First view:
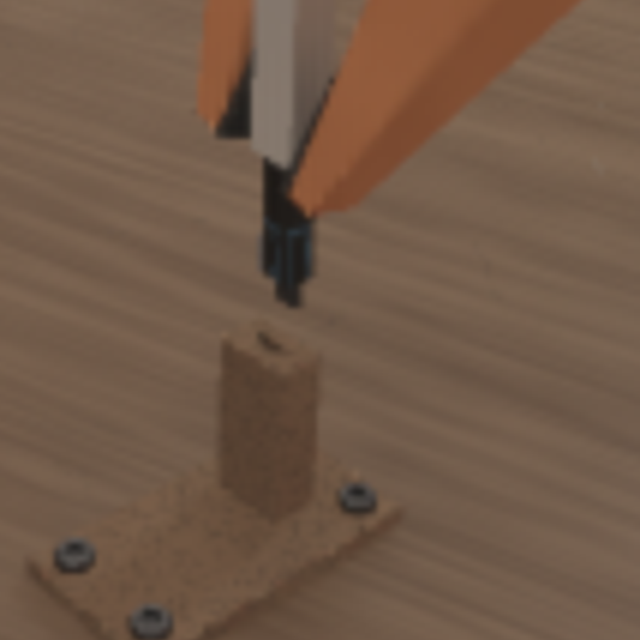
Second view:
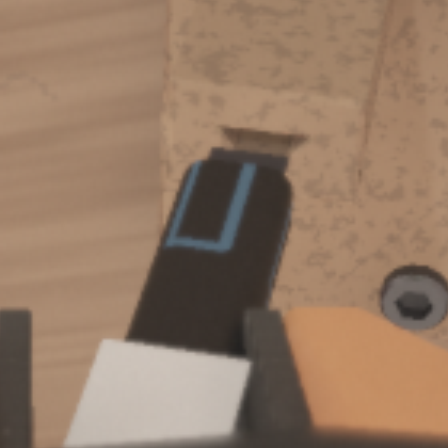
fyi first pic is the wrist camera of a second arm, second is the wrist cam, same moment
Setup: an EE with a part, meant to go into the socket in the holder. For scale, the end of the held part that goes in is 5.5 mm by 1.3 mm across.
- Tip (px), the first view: [286, 301]
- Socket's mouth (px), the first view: [270, 344]
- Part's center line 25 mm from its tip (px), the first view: [290, 162]
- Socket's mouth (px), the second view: [262, 144]
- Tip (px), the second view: [250, 159]
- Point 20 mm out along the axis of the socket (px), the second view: [218, 307]
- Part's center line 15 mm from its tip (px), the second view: [210, 285]
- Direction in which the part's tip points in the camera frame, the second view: [0.25, -0.60, 0.76]
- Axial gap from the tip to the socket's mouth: 6.8 mm
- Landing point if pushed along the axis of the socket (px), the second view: [264, 108]
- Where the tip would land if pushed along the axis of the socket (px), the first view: [284, 337]
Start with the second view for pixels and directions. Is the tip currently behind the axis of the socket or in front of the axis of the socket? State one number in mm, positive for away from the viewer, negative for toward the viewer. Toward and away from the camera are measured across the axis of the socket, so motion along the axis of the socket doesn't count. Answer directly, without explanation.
-3.1
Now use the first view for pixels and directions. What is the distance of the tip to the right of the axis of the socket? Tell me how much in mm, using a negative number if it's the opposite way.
2.2
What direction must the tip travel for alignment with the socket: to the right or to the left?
Left
